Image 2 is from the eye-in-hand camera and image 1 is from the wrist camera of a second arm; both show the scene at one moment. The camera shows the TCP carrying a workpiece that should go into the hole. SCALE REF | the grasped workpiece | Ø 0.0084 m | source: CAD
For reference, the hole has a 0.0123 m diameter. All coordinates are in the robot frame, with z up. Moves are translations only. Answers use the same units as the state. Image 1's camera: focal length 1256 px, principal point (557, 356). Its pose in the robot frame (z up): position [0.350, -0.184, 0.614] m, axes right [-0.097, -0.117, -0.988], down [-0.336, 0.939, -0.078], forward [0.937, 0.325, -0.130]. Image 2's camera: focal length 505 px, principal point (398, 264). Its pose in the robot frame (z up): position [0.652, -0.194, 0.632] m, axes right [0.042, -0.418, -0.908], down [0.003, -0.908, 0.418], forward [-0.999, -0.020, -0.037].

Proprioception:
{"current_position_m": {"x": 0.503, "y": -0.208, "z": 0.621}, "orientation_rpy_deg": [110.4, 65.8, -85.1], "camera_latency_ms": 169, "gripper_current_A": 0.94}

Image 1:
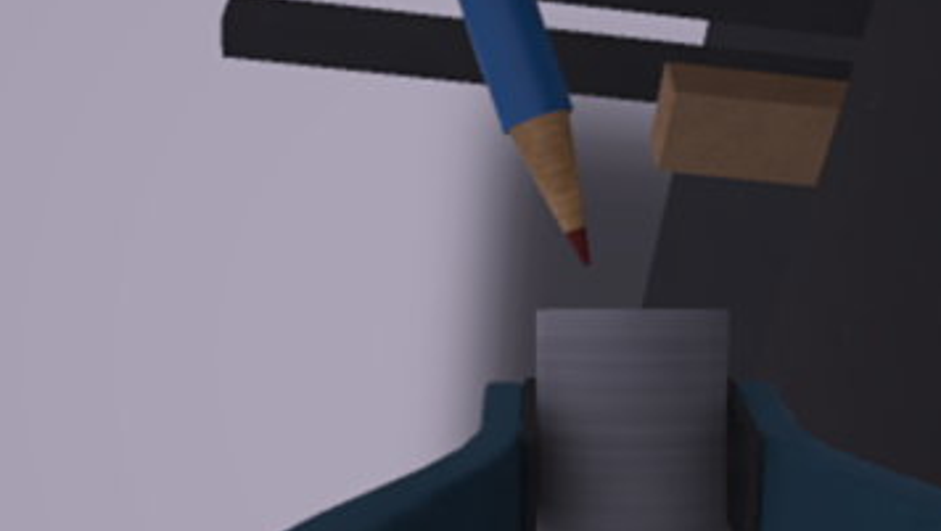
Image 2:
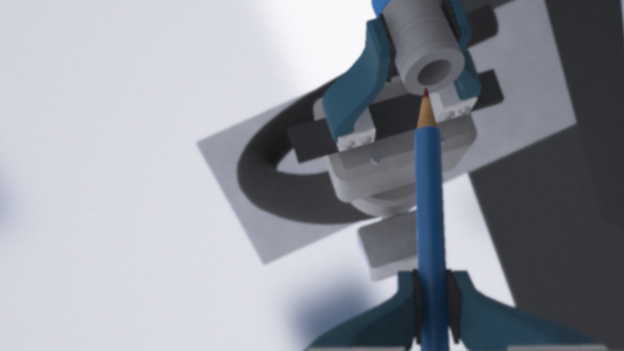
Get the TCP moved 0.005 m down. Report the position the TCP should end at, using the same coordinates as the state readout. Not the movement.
{"x": 0.503, "y": -0.208, "z": 0.616}
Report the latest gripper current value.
0.94 A
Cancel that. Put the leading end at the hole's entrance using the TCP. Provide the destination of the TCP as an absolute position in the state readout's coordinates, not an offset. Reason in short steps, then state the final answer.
Now at {"x": 0.503, "y": -0.208, "z": 0.621}
Move by {"x": -0.002, "y": 0.004, "z": -0.005}
x: 0.503 - 0.002 = 0.501
y: -0.208 + 0.004 = -0.204
z: 0.621 - 0.005 = 0.616
Answer: {"x": 0.501, "y": -0.204, "z": 0.616}
